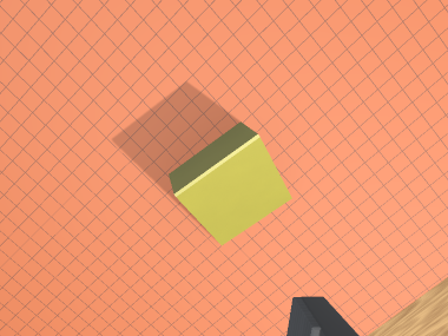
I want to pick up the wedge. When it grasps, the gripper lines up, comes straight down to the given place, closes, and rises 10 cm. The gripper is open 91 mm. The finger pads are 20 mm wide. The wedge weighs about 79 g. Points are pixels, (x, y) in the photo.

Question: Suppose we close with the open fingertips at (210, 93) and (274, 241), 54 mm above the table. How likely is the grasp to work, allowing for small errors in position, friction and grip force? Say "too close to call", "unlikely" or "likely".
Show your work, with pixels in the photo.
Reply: Way in: clear.
Between the pads: nothing. They close 7 mm short of it.
Answer: unlikely
